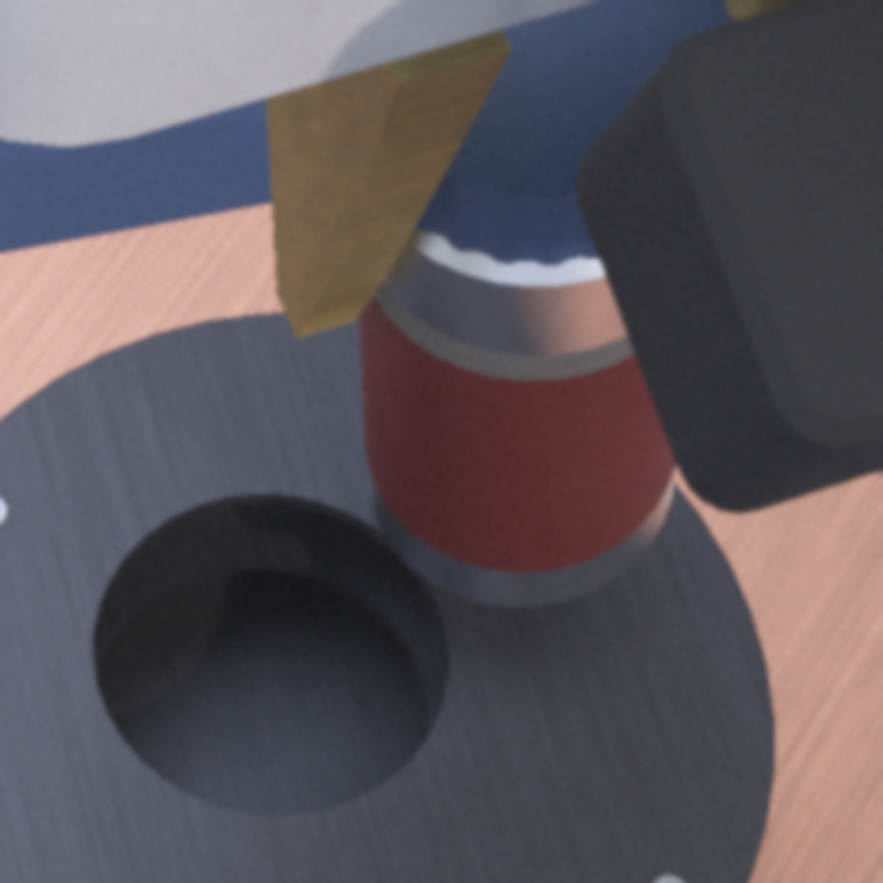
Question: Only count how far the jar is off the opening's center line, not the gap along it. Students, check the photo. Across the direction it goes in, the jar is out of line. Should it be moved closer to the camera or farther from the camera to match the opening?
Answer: Closer

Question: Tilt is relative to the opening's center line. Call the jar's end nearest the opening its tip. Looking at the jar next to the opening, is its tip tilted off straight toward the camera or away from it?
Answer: Its tip is tilted off away from the camera.

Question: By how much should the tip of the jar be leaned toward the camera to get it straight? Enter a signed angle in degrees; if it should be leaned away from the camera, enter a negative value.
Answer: 4°

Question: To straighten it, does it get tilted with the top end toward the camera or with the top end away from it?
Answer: Top away

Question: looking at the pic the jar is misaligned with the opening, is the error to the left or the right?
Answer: to the right

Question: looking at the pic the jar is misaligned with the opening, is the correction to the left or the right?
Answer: to the left

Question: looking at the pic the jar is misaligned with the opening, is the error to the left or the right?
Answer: to the right

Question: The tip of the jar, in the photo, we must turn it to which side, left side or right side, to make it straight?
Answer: left

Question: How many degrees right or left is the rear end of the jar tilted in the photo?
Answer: 7° left.
